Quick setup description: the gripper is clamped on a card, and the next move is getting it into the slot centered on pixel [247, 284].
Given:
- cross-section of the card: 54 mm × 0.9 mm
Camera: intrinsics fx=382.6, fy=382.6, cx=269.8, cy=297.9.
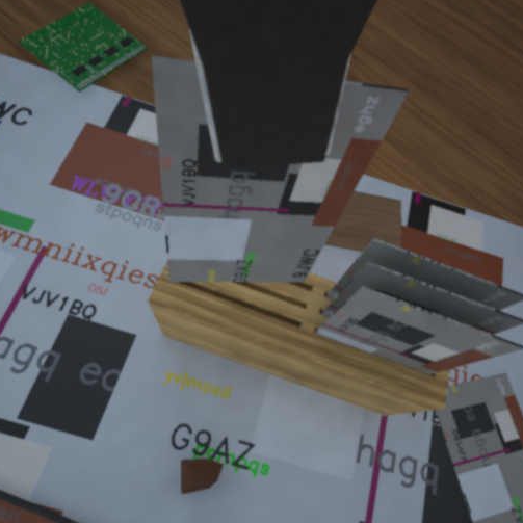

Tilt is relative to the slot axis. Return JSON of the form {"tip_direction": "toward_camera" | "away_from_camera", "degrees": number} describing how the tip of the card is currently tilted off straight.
{"tip_direction": "toward_camera", "degrees": 7.9}
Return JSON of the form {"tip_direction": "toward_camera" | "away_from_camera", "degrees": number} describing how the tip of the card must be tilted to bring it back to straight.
{"tip_direction": "away_from_camera", "degrees": 7.9}
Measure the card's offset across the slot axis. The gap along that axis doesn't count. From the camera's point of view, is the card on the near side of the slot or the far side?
The near side.
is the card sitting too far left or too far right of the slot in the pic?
too far left
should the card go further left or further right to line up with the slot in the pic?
further right
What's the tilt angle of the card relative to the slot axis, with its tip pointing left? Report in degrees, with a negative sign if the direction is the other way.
1.2
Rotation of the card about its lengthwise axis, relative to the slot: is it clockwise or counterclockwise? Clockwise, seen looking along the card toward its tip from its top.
counterclockwise
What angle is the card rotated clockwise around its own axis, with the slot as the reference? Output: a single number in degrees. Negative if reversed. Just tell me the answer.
-23.1
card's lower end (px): (238, 281)
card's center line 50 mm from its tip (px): (260, 195)
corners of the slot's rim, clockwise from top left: (188, 259), (307, 303), (306, 308), (186, 264)
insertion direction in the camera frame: [-0.15, 0.33, 0.93]
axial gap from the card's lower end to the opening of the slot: 12.9 mm
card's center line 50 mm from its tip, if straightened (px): (251, 213)
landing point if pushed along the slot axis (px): (236, 292)
